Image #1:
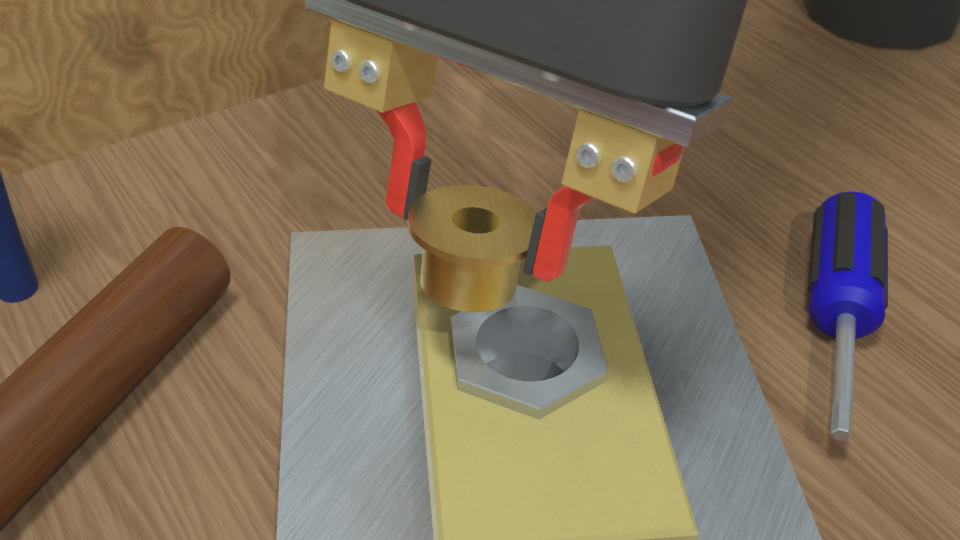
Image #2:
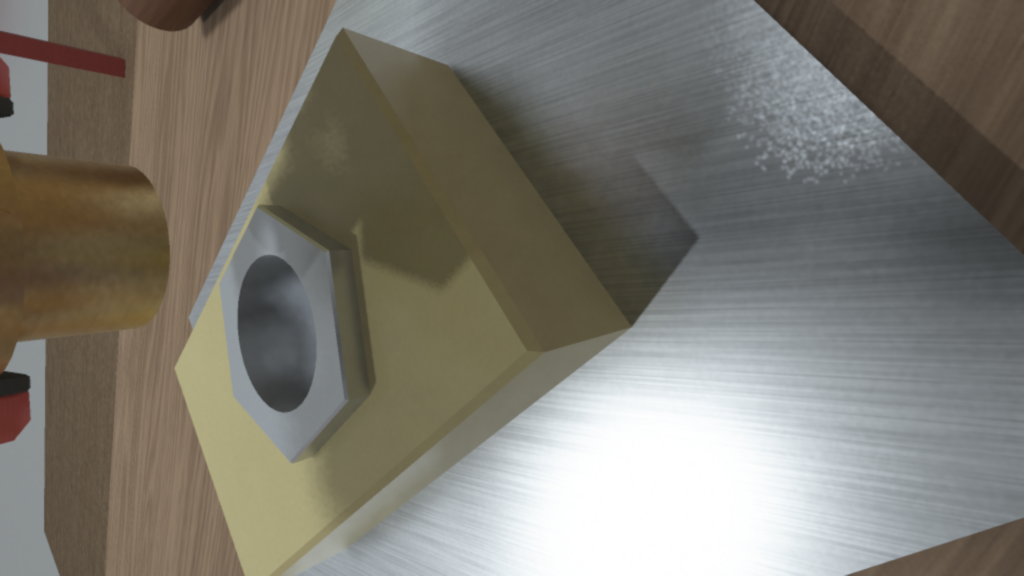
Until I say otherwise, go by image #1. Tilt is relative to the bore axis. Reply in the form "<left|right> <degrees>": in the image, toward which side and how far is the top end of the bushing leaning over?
right 4

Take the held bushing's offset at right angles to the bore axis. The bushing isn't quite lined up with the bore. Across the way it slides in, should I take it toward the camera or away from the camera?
toward

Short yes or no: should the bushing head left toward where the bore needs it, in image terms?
No

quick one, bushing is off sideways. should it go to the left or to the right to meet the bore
to the right

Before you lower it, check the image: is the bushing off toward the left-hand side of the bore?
Yes

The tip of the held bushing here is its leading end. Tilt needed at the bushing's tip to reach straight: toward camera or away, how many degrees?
Away, 8°

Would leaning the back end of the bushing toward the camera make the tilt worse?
No

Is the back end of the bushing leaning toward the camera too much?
No
